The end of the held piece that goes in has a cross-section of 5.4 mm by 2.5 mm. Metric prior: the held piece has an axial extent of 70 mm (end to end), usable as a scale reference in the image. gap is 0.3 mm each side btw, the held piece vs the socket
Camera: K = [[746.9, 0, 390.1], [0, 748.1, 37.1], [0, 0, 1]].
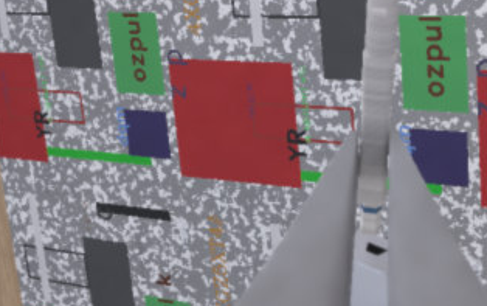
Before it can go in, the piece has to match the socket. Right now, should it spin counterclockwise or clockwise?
clockwise

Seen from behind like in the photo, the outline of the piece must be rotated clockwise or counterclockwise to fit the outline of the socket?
clockwise

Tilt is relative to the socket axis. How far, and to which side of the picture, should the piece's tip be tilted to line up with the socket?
4.5° to the right

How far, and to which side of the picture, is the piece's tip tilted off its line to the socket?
4.5° to the left

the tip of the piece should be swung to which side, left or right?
right

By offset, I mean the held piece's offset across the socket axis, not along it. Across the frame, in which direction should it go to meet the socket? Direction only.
right

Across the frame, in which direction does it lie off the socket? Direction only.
left

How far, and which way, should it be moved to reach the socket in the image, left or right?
1.3 mm right

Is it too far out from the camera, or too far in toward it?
Too far in toward the camera, 4.1 mm.

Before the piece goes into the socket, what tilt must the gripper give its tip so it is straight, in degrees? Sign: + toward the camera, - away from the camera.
+2.0°

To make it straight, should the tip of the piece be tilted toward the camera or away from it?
The tip should be tilted 2.0° toward the camera.
